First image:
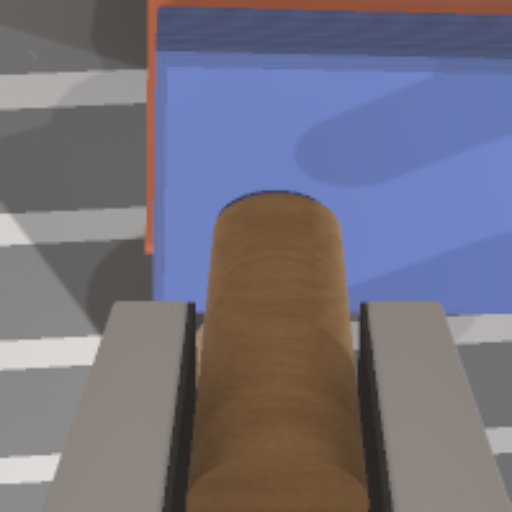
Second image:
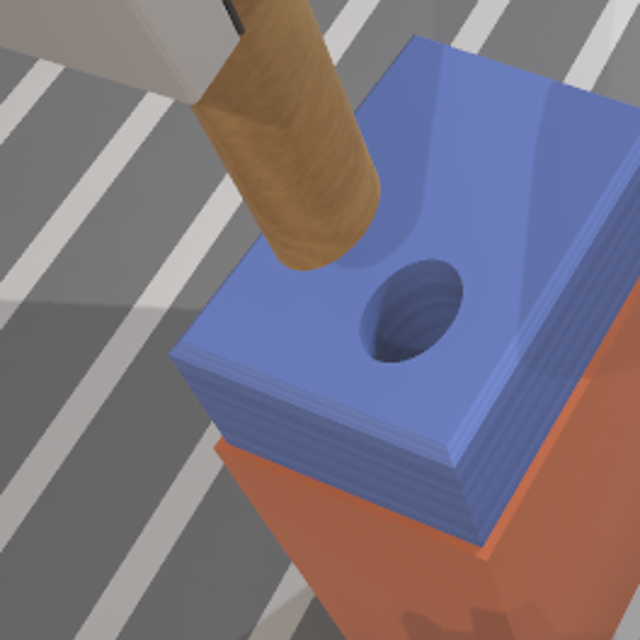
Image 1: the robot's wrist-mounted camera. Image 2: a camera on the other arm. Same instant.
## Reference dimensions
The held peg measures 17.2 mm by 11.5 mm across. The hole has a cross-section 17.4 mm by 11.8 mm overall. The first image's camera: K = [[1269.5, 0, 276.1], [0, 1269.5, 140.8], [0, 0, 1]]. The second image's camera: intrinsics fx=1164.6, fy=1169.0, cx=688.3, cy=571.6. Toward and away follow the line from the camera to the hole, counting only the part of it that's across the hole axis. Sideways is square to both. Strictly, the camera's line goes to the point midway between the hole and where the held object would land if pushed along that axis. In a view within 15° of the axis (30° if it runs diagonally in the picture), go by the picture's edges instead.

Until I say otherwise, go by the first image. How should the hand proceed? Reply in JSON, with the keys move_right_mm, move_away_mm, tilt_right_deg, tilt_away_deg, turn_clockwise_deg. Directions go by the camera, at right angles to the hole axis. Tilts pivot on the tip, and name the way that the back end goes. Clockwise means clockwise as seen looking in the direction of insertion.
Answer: {"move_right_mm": -0.2, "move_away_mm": 7.1, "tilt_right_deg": 4, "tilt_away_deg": 1, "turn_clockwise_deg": 3}
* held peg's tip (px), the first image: [277, 232]
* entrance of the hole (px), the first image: [274, 225]
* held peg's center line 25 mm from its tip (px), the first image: [277, 330]
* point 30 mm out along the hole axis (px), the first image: [291, 333]
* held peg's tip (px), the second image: [326, 212]
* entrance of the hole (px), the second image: [411, 309]
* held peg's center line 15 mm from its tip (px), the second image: [281, 118]
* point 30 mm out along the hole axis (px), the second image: [350, 130]
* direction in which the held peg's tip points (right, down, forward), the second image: [0.03, 0.37, 0.93]
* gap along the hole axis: 16 mm
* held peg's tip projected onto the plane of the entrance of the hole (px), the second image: [360, 298]
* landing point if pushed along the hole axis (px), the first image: [269, 182]
